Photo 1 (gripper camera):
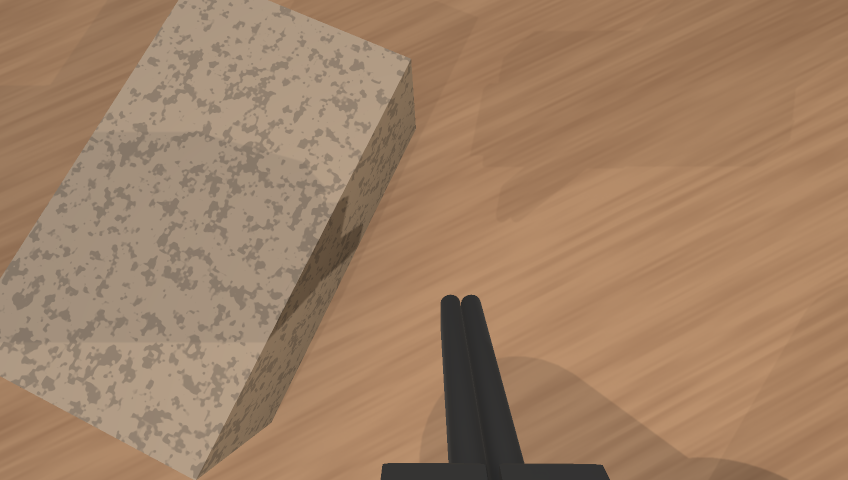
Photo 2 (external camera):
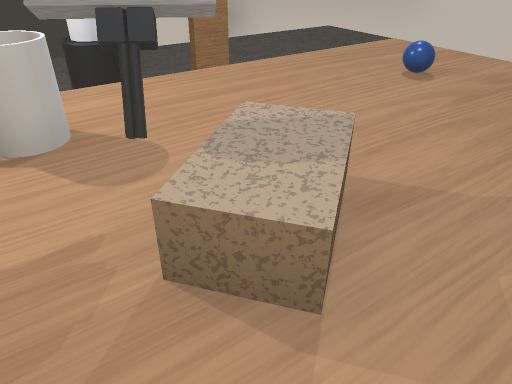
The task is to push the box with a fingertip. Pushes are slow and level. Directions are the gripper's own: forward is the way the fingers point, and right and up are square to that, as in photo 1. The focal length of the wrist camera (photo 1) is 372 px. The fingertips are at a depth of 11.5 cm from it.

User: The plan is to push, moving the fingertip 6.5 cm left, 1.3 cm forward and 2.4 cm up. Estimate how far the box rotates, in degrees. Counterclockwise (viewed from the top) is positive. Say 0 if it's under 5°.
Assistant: 0

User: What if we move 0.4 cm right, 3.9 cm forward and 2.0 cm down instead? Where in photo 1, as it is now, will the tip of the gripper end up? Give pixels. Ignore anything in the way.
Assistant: [461, 306]

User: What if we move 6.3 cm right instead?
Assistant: [666, 312]

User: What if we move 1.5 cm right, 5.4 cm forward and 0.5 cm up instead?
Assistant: [484, 238]

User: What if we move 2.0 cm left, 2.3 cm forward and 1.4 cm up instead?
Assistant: [399, 245]

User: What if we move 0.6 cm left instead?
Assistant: [440, 312]

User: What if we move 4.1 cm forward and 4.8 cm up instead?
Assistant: [454, 142]

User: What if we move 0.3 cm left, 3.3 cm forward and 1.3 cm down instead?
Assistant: [446, 298]
